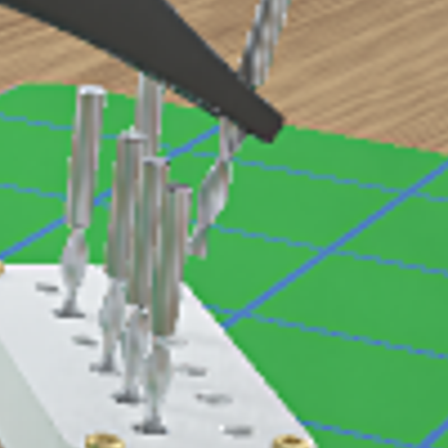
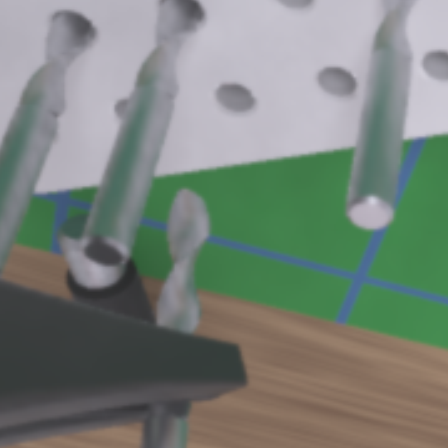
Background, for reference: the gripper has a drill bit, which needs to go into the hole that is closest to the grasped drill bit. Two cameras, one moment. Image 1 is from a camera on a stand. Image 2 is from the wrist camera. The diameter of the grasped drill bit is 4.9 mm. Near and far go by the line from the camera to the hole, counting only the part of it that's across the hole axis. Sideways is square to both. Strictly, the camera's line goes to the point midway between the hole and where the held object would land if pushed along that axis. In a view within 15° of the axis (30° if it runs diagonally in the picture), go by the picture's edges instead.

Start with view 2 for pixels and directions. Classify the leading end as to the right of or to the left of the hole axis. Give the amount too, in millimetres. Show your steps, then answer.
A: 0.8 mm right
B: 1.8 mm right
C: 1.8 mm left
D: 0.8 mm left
Leading end at [192, 199], hole at [234, 100]
Gap along the axis ≈ 21.1 mm
Pushed straight in, it lands at [222, 88]
Its miss has a component of 14.5 px to the left
Scale that way ≈ 7.9 px/mm
Offset = 14.5 / 7.9 = 1.8 mm
=> C
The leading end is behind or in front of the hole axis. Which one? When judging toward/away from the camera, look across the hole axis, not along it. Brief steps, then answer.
View 2: leading end at [192, 199], hole at [234, 100]
View 1: leading end at [193, 253], hole at [191, 369]
Let g be the gap along the axis, d the offset away from view 2's camera, and s the offset to the right in view 2
s ≈ -1.8 mm
In view 2 it looks 13.5 mm out along the axis: 0.69 g + 0.72 d + 0.01 s = 13.5
In view 1 it looks 19.6 mm out along the axis: 0.95 g - 0.1 d + 0.3 s = 19.6
Solving: g = 21.1 mm, d = -1.4 mm
=> in front
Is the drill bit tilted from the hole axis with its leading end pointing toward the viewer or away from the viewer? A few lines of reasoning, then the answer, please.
If it were straight, the drill bit would be seen about 49° from end-on
It's seen about 58° from end-on
Its tail end leans 58 - 49 = 9° away from the viewer, so its leading end points toward the viewer
=> toward
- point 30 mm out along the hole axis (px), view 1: [211, 202]
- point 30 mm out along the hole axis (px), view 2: [192, 262]
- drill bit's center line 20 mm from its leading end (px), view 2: [176, 340]
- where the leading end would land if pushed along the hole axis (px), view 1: [179, 370]
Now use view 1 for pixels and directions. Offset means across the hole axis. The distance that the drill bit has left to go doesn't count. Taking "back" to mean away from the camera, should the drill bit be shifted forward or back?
back
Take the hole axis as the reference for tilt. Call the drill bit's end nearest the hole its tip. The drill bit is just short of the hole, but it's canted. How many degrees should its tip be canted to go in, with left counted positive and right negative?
-11°
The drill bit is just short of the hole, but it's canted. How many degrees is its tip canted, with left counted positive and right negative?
+11°
